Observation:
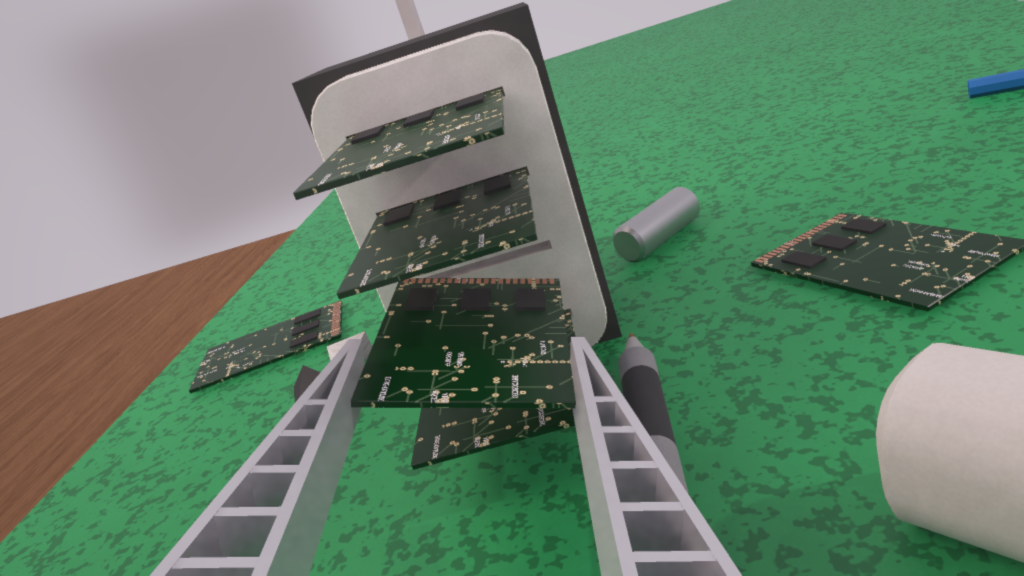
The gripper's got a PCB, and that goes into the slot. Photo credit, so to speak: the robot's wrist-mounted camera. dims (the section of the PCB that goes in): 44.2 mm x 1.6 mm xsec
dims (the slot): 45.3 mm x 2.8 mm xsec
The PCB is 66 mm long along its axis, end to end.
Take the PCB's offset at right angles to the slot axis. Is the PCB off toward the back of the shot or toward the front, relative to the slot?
Toward the front
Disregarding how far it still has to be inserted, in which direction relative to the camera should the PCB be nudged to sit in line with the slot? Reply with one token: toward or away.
away
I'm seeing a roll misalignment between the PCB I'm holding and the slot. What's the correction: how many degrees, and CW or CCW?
17° CCW
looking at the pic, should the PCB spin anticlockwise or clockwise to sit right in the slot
anticlockwise
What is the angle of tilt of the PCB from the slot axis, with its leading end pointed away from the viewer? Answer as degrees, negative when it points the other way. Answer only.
-1
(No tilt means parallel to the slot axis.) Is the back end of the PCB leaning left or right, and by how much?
Left, 2°
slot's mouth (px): (477, 266)
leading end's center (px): (479, 280)
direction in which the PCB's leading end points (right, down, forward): [0.01, -0.38, 0.92]
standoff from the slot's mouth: 13.7 mm
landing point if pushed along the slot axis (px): (480, 263)
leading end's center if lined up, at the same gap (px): (476, 283)
